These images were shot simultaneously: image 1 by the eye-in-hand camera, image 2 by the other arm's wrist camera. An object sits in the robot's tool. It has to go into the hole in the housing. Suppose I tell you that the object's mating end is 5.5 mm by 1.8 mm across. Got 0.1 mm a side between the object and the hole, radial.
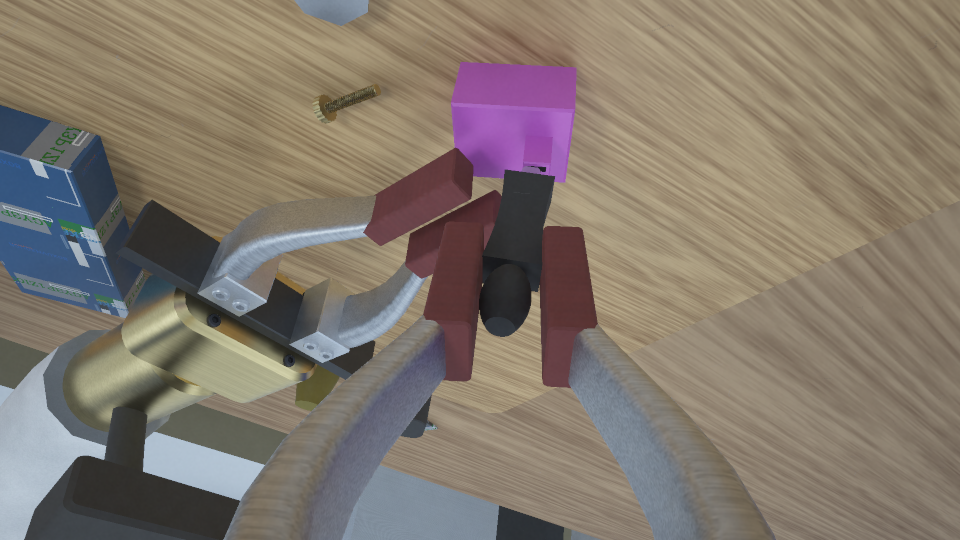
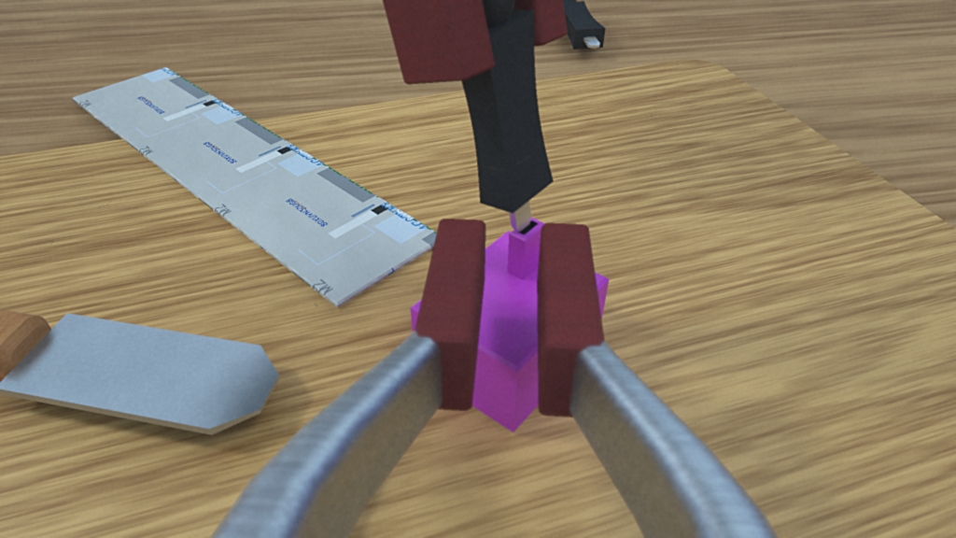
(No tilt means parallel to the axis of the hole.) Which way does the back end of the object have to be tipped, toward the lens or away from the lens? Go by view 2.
Toward the lens
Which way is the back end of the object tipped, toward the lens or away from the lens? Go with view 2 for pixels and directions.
Away from the lens
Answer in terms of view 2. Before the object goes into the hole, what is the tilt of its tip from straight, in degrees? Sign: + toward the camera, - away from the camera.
+3°
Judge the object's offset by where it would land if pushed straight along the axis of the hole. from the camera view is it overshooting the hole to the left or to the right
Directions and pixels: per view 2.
to the left
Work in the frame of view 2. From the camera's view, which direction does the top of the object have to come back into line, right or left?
Right
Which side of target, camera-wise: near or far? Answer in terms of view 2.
Near.
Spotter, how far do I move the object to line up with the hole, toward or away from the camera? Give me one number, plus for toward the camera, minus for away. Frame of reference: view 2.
-1 mm
